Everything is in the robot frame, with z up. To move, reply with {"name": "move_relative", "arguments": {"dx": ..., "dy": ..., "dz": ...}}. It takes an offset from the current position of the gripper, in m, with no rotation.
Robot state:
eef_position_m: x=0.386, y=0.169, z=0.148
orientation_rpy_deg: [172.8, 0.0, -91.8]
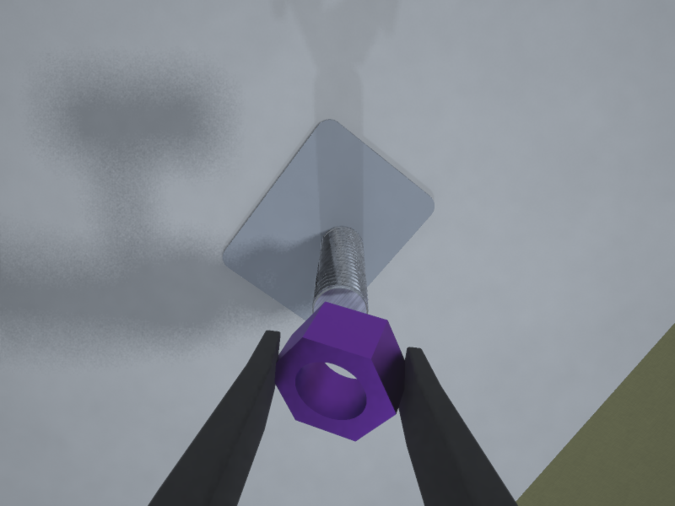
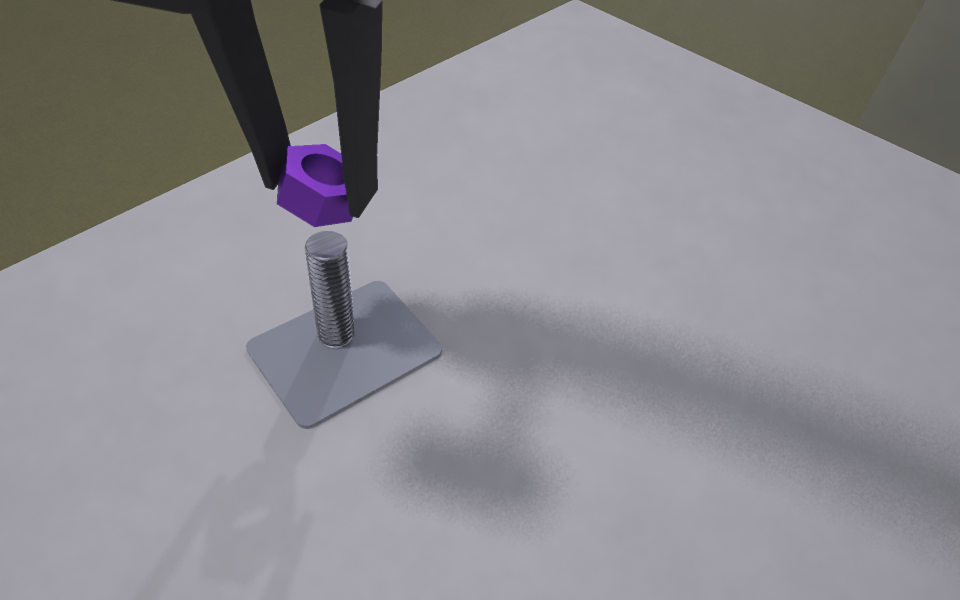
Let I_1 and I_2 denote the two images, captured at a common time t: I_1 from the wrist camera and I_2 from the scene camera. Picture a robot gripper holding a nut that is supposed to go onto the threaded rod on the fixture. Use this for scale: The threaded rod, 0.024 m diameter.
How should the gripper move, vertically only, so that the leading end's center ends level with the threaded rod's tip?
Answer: {"name": "move_relative", "arguments": {"dx": 0.000, "dy": 0.000, "dz": -0.030}}
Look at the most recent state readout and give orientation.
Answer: [172.8, 0.0, -91.8]
